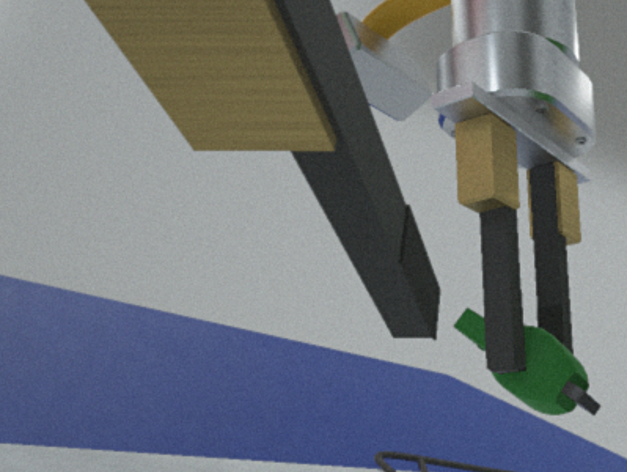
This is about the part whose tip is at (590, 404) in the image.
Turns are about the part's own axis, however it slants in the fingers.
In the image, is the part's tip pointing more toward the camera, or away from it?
toward
